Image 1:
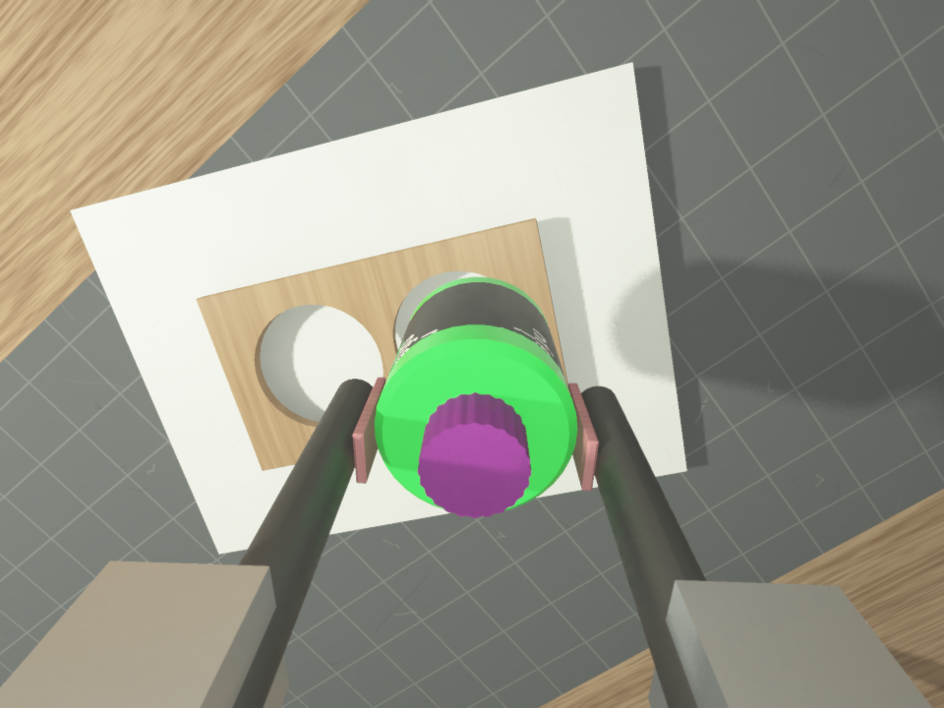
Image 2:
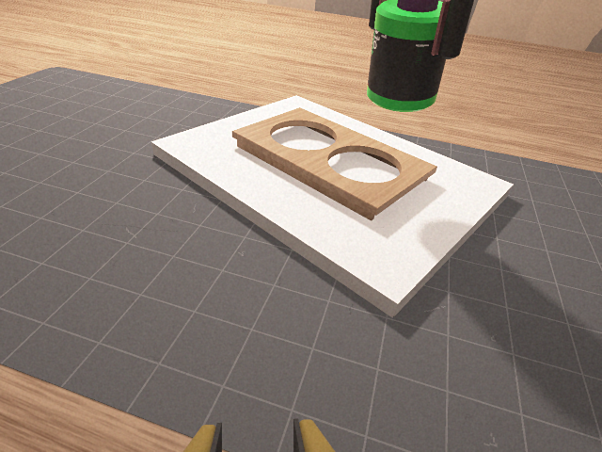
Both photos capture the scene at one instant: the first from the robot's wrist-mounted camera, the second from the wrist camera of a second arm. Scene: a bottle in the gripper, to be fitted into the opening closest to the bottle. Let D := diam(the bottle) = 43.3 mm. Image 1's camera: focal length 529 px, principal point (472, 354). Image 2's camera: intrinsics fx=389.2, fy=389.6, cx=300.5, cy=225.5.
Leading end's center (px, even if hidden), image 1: (478, 345)
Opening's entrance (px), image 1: (459, 338)
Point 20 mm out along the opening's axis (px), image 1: (455, 352)
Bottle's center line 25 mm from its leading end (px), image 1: (477, 382)
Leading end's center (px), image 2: (400, 97)
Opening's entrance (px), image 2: (364, 162)
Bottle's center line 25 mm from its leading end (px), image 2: (407, 57)
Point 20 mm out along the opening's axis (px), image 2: (369, 137)
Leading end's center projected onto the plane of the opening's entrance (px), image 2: (384, 164)
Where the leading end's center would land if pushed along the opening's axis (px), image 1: (482, 310)
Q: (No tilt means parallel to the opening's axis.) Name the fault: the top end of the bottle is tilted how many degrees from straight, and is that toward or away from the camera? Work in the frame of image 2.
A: 5 degrees toward the camera
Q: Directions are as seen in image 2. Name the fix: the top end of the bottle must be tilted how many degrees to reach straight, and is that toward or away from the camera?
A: 5 degrees away from the camera
